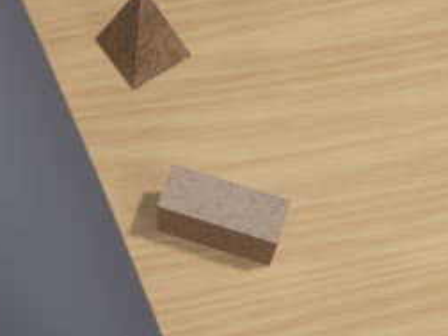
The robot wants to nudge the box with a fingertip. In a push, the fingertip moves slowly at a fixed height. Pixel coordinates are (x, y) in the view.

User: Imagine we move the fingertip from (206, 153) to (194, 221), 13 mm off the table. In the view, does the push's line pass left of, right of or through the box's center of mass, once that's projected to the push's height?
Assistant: Left of it

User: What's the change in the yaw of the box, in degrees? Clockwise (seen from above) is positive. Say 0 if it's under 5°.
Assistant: -34
